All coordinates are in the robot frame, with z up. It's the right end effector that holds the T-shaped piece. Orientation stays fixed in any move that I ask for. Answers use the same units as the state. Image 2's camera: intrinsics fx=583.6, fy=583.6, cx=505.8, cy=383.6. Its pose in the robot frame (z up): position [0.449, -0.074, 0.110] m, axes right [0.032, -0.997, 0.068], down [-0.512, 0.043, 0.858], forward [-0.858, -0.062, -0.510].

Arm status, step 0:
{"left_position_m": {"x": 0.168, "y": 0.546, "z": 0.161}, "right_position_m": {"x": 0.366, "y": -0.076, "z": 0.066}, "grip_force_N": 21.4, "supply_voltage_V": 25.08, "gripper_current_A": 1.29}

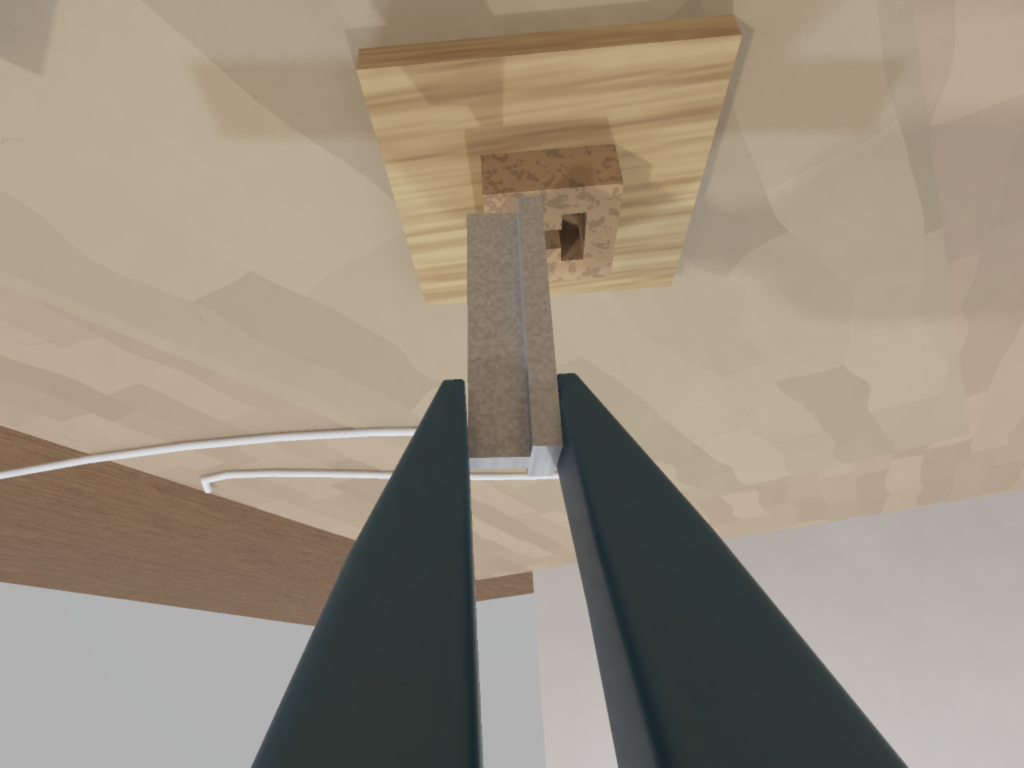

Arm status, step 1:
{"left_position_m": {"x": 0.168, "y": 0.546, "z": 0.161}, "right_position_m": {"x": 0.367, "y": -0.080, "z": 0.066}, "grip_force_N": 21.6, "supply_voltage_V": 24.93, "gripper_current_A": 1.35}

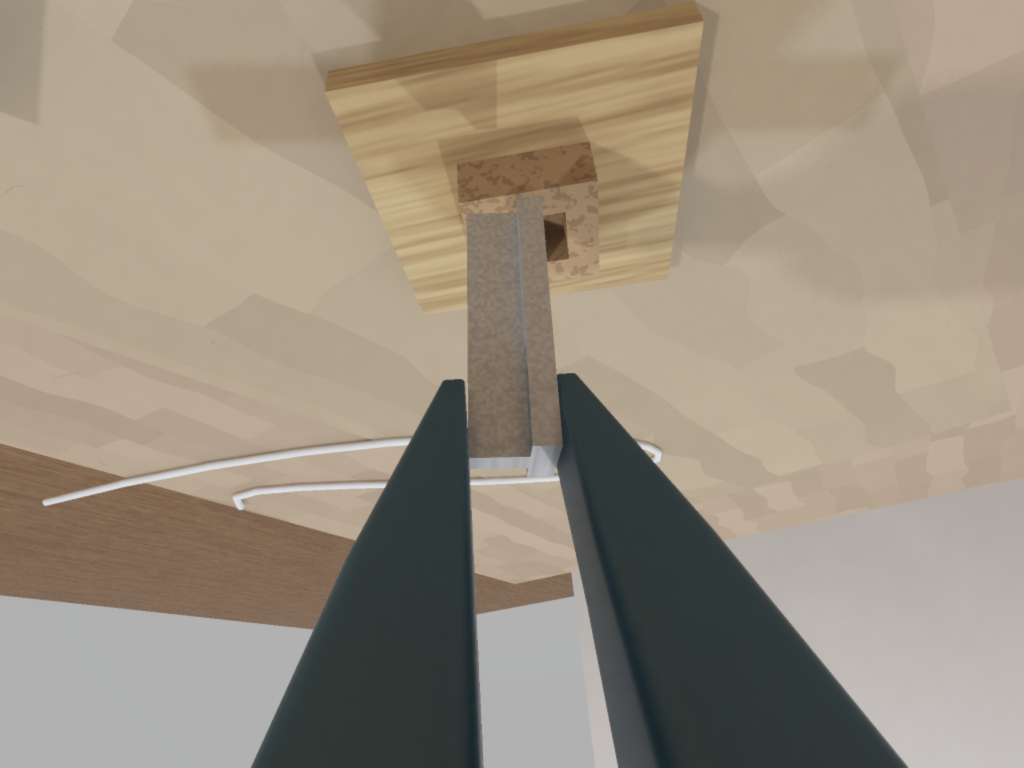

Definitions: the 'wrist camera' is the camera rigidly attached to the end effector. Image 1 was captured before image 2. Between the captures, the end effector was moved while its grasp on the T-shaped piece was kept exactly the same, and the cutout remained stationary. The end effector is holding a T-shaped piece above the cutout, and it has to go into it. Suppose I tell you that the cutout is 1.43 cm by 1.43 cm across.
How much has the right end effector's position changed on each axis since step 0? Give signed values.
{"x": 0.001, "y": -0.004, "z": 0.000}
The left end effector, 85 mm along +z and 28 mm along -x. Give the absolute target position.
{"x": 0.140, "y": 0.546, "z": 0.246}
